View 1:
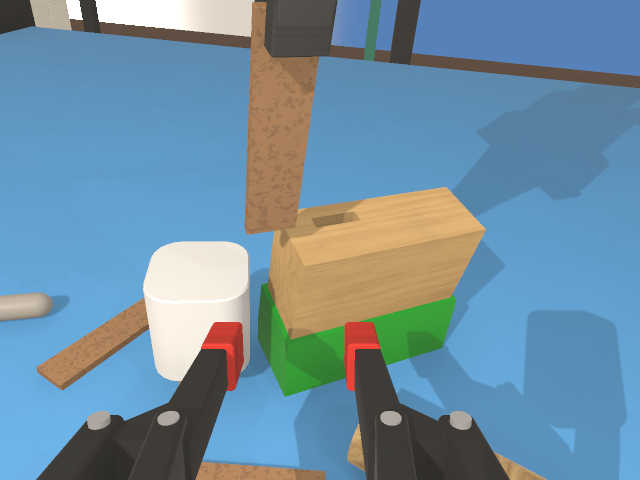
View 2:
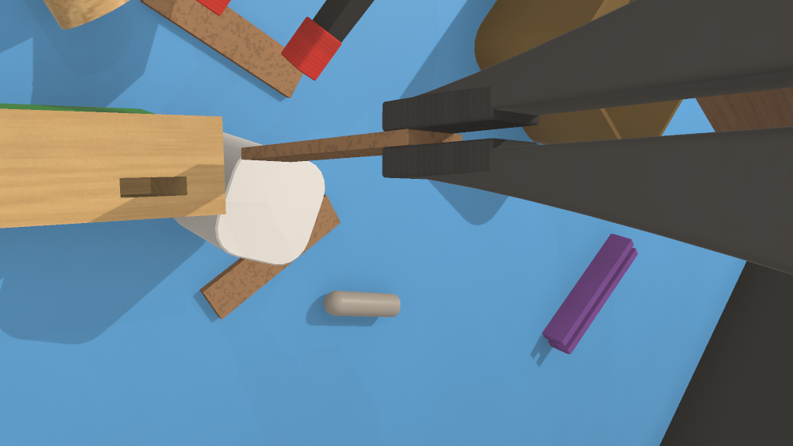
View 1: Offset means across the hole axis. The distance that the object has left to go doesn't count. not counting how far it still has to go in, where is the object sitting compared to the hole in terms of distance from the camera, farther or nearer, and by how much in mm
nearer, 24.0 mm

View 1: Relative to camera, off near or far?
Near

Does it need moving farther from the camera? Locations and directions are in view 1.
Yes.

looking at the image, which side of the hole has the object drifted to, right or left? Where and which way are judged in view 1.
left

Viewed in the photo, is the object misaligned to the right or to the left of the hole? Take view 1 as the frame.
Left

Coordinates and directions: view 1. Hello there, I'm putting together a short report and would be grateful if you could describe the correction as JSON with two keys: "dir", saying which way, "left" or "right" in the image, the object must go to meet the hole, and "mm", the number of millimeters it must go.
{"dir": "right", "mm": 24.7}

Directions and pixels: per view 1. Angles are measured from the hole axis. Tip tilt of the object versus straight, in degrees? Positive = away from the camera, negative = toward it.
+2°

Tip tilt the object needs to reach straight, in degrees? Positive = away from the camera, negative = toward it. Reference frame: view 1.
-2°

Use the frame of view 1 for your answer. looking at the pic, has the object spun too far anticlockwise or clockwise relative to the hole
clockwise
